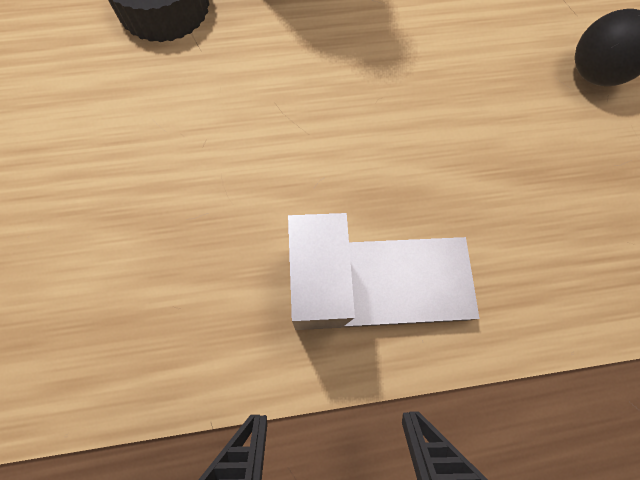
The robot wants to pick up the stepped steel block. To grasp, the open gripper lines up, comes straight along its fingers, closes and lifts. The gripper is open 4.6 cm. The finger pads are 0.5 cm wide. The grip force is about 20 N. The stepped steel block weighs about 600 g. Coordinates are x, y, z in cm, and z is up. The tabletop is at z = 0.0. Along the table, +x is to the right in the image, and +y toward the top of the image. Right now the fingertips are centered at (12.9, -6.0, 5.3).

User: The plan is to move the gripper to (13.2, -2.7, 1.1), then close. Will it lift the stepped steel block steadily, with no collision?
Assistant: No

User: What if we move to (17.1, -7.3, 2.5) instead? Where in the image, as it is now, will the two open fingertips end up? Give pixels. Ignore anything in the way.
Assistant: (378, 442) and (490, 440)

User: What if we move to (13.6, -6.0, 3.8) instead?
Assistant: (289, 413) and (410, 410)
